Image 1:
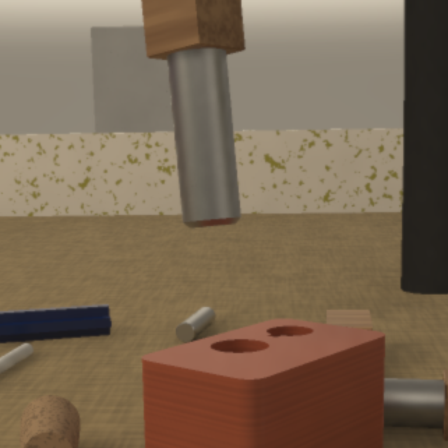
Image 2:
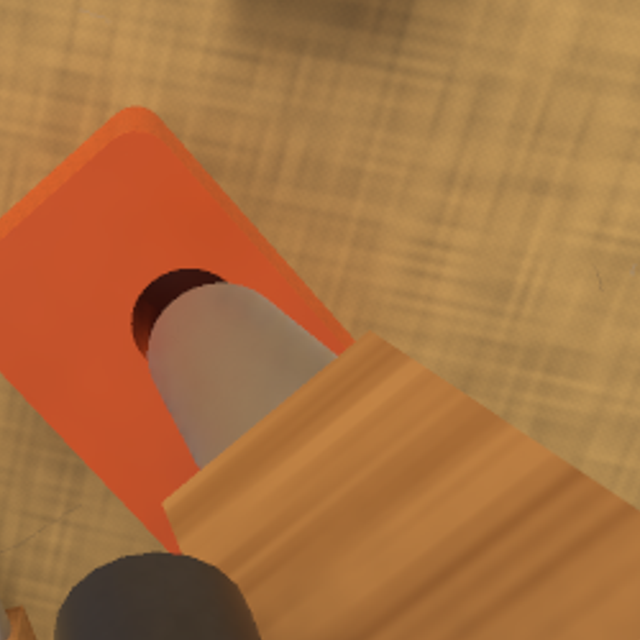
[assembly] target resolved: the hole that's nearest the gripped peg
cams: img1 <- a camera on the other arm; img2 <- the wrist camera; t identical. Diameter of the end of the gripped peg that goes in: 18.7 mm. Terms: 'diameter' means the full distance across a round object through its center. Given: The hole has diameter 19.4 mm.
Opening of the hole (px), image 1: (239, 345)
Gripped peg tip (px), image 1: (212, 226)
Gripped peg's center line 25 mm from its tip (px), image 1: (205, 146)
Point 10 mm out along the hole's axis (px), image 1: (239, 315)
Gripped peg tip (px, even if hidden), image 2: (215, 348)
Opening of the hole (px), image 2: (188, 323)
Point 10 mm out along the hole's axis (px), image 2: (191, 340)
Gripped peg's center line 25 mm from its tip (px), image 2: (261, 405)
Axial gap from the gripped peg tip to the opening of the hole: 39.3 mm
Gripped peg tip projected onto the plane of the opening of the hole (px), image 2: (197, 277)
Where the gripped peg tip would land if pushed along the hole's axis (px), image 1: (214, 346)

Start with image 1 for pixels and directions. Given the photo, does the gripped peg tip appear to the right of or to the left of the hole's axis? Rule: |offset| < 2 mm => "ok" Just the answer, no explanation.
Left

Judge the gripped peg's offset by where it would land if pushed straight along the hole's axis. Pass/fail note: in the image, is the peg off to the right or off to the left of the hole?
Off to the left

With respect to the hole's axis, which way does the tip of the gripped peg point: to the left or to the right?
Right

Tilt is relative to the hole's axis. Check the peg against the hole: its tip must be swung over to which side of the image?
Left

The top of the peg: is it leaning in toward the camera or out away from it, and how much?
Out away from the camera, 7 degrees

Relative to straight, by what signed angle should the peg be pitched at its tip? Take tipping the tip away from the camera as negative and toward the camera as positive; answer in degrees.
-7°
